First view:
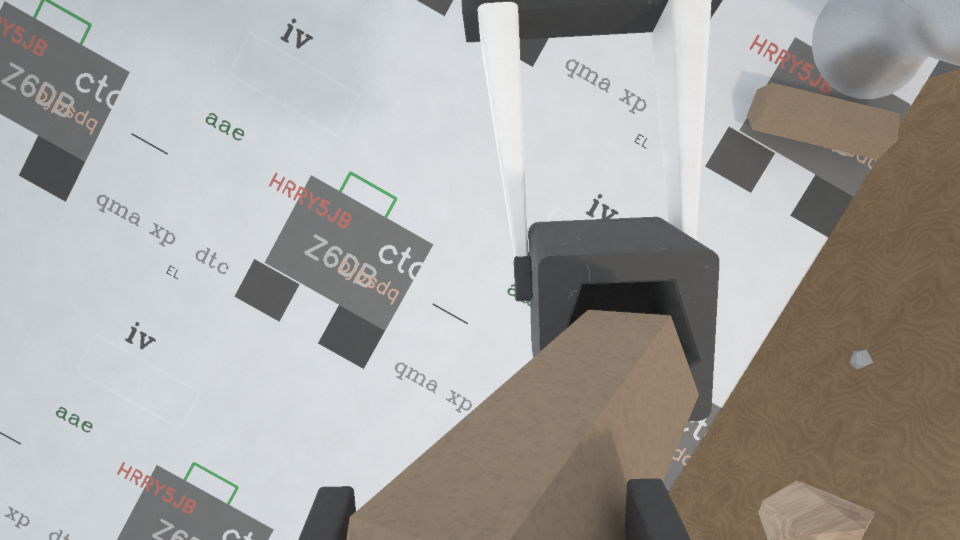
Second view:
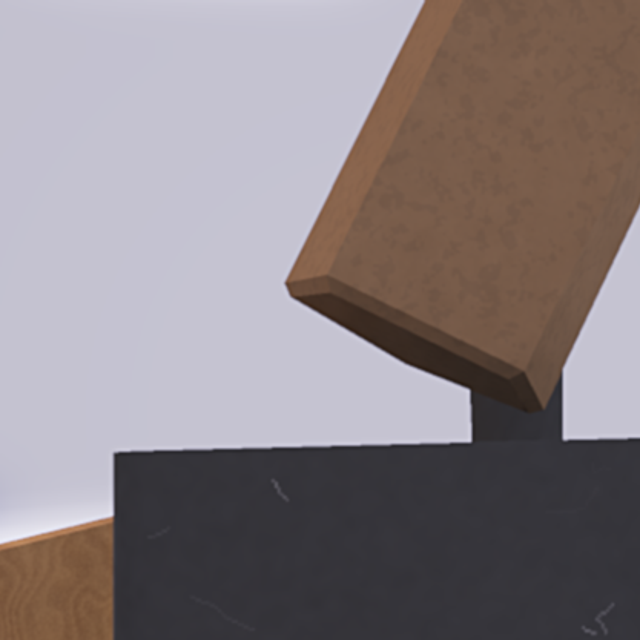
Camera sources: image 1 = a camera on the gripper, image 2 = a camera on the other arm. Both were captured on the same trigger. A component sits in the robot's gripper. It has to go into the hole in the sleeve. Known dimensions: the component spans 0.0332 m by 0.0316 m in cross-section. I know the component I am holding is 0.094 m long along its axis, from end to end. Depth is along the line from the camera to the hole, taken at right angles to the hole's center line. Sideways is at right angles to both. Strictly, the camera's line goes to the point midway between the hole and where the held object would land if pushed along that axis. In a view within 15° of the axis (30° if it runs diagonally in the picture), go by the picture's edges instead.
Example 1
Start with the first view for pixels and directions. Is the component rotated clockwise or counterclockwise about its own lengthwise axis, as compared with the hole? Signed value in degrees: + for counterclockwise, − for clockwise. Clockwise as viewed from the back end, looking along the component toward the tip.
3

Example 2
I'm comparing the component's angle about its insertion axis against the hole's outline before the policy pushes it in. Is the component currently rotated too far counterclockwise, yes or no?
Yes.

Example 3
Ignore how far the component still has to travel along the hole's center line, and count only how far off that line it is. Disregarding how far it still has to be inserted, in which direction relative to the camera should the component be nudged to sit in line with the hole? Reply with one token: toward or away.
toward

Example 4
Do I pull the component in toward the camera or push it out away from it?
Pull it in toward the camera, 0.9 mm.

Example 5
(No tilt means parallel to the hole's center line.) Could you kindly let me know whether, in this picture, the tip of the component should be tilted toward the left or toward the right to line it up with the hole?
The tip should be tilted toward the left.

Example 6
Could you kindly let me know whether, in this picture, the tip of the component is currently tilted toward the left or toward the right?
The tip is tilted toward the right.
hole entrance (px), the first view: [627, 341]
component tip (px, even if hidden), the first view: [630, 364]
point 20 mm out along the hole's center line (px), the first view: [644, 372]
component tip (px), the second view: [412, 351]
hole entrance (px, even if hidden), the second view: [402, 454]
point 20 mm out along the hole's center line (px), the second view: [398, 268]
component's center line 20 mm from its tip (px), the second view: [491, 188]
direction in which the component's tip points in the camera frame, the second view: [-0.43, 0.90, -0.06]
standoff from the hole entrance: 11.3 mm
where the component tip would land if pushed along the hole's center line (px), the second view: [415, 454]
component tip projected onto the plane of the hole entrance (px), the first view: [621, 347]
